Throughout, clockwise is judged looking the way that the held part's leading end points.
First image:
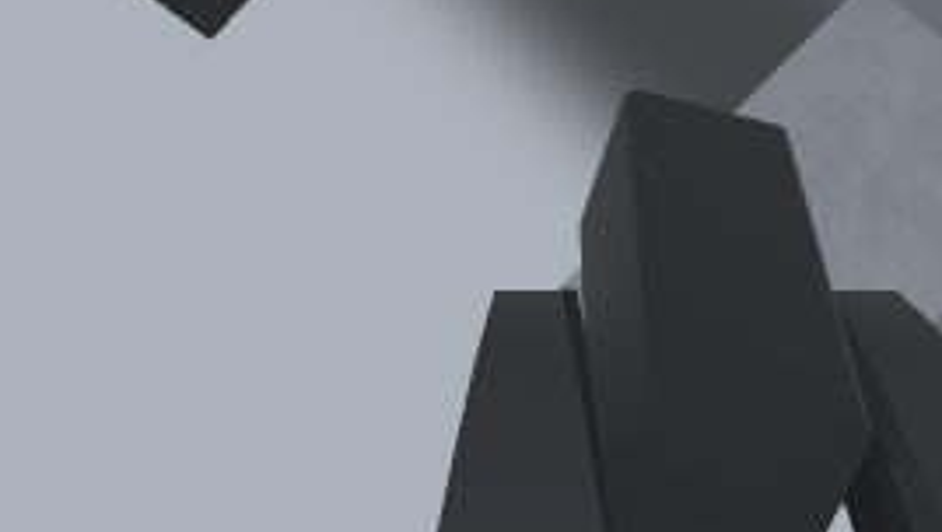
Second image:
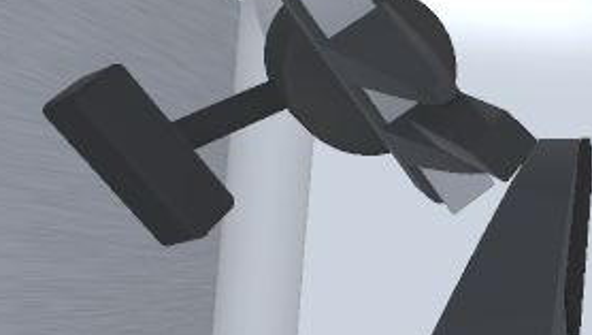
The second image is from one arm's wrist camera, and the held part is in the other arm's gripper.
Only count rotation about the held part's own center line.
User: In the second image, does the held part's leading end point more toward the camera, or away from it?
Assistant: Toward
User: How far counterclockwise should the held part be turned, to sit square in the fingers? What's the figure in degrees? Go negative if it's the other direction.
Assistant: +14
